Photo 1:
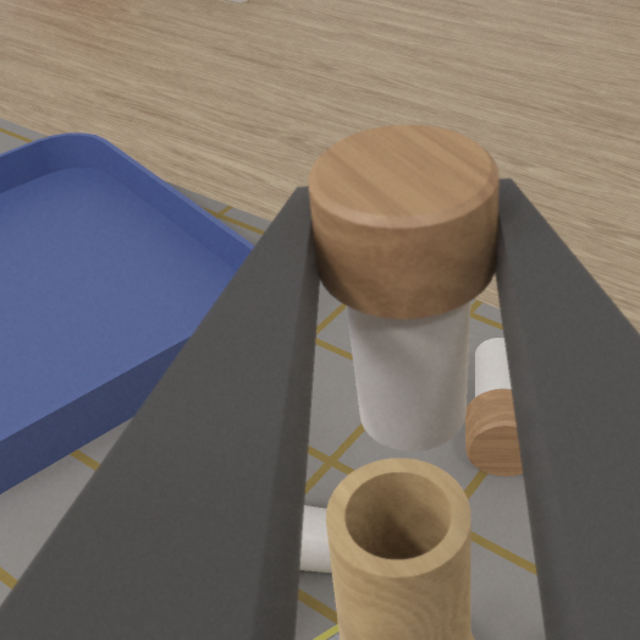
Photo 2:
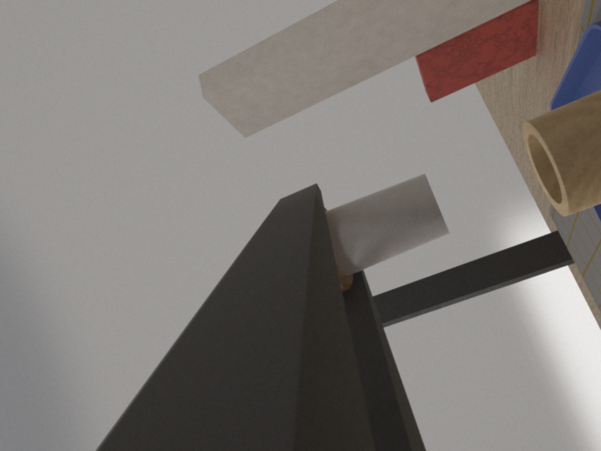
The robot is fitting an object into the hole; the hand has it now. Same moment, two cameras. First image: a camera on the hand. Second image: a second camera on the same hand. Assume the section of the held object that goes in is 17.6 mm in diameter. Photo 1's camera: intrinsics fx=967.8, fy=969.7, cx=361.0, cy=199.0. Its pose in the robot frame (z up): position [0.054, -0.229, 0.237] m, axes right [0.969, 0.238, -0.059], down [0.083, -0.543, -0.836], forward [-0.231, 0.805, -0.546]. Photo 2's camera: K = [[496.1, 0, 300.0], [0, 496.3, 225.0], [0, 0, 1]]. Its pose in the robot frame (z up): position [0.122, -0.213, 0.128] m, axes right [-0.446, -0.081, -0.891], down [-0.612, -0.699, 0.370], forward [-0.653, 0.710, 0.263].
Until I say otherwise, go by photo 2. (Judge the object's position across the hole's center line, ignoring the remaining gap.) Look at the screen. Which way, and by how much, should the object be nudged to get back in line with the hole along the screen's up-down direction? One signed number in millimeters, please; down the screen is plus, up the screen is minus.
+2 mm
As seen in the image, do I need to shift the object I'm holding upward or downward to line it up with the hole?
downward
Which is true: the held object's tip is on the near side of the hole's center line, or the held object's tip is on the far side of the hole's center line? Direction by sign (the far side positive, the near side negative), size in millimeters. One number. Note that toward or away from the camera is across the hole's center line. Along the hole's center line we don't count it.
-3
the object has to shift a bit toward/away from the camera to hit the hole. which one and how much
away, 3 mm
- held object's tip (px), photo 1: (412, 410)
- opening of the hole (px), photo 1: (398, 513)
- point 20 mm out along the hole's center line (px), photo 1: (393, 430)
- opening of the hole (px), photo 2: (544, 169)
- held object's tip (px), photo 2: (437, 203)
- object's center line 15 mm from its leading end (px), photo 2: (380, 225)
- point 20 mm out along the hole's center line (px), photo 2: (463, 200)
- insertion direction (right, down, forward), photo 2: [0.89, -0.37, -0.26]
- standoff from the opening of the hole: 26 mm
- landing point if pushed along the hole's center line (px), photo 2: (544, 161)
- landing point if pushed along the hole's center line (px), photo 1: (417, 521)
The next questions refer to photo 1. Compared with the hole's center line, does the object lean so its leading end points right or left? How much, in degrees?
0.0°
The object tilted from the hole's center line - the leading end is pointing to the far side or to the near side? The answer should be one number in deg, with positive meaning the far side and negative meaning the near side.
0.0
